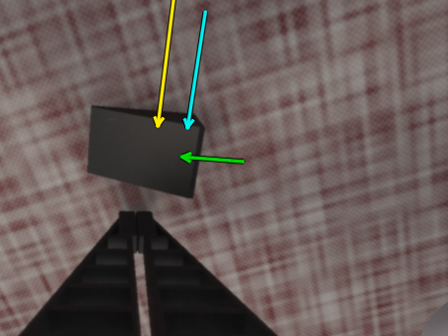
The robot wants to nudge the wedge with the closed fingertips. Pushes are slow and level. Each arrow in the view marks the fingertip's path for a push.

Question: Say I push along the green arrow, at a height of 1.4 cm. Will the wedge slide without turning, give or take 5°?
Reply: Yes.
